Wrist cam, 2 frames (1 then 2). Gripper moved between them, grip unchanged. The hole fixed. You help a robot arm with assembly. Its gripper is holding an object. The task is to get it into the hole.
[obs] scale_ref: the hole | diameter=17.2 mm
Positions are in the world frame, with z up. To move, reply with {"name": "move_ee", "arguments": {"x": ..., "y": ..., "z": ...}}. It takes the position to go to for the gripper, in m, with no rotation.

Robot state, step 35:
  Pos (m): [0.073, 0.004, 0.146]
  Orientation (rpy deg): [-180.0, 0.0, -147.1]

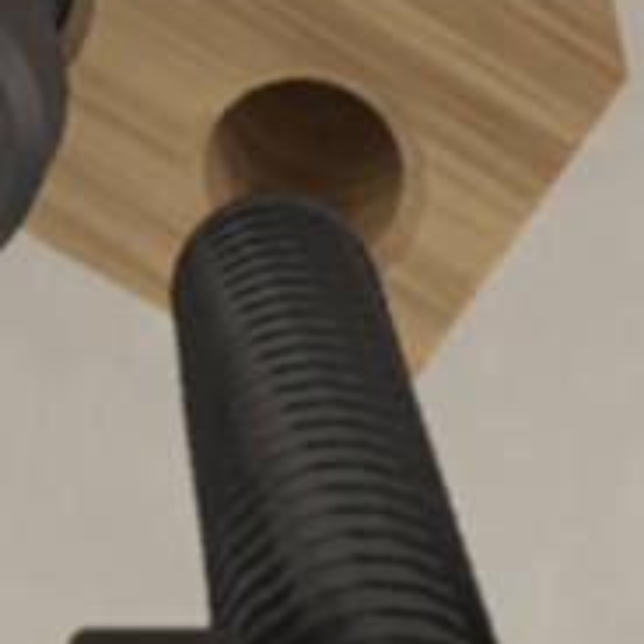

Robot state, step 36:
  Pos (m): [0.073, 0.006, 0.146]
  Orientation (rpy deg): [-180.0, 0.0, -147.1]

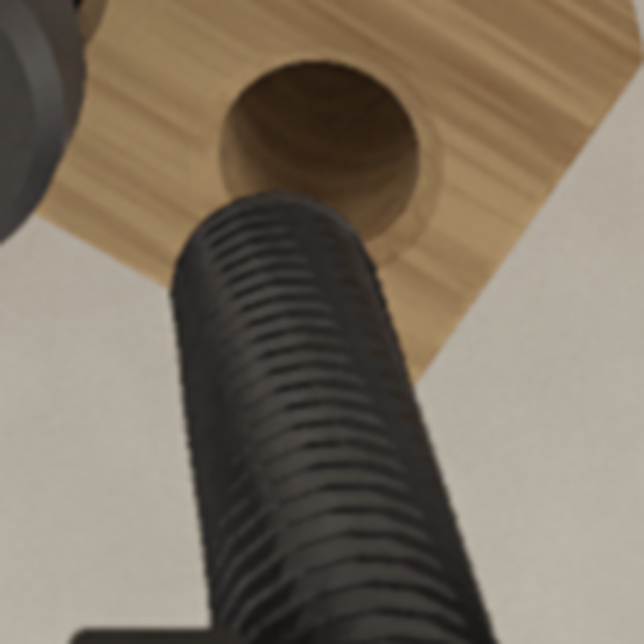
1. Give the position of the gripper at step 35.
[0.073, 0.004, 0.146]
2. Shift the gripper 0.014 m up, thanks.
{"name": "move_ee", "arguments": {"x": 0.073, "y": 0.006, "z": 0.160}}
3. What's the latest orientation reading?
[-180.0, 0.0, -147.1]
